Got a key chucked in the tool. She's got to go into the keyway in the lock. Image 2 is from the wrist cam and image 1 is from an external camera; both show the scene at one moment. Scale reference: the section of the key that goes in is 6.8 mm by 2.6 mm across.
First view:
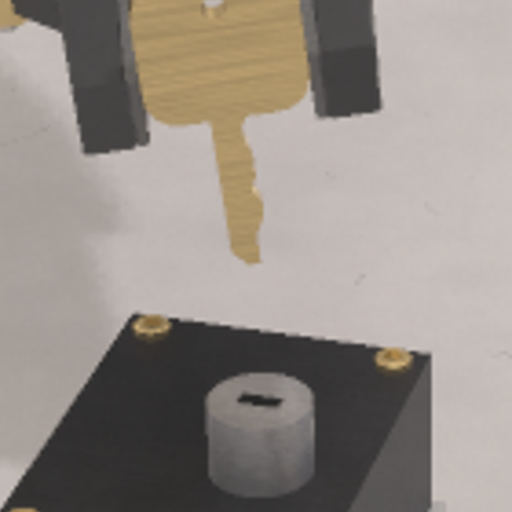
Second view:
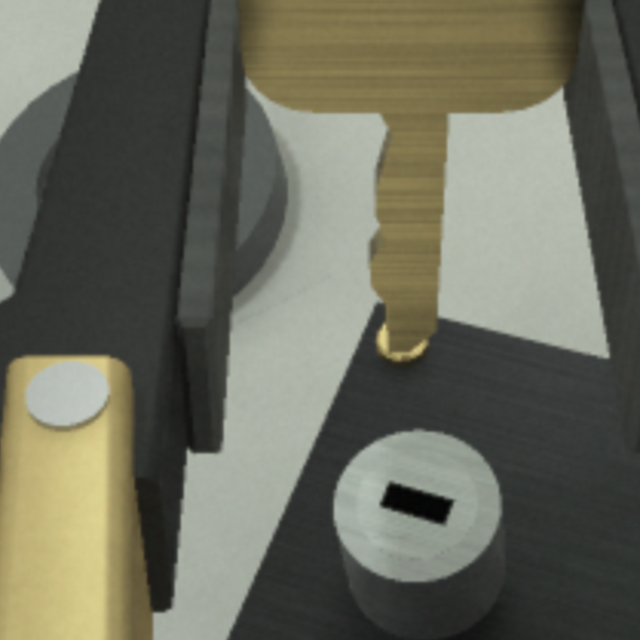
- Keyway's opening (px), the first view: [259, 400]
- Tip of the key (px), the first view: [254, 259]
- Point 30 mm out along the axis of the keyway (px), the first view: [255, 243]
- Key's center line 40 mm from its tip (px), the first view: [221, 56]
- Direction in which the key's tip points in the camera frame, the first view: [0.08, 0.82, 0.56]
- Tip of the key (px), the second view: [397, 342]
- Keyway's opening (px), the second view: [416, 503]
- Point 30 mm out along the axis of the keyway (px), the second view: [391, 338]
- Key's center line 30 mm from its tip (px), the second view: [406, 92]
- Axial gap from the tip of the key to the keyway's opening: 28 mm
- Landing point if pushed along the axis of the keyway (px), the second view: [420, 494]
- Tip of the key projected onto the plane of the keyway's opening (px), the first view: [257, 404]
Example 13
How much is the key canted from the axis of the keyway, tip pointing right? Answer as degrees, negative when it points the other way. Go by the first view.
6
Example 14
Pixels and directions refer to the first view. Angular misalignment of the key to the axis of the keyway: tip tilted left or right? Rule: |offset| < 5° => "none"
Right
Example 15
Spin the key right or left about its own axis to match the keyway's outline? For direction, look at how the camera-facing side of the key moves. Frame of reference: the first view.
Left
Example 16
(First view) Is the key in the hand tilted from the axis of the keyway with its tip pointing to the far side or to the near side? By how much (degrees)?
Far side, 7°
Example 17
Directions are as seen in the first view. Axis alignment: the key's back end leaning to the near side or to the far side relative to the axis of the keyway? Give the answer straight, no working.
Near side
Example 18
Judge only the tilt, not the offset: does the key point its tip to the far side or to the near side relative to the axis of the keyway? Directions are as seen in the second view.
Near side
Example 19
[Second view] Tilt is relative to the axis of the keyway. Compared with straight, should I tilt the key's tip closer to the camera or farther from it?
Farther from the camera.
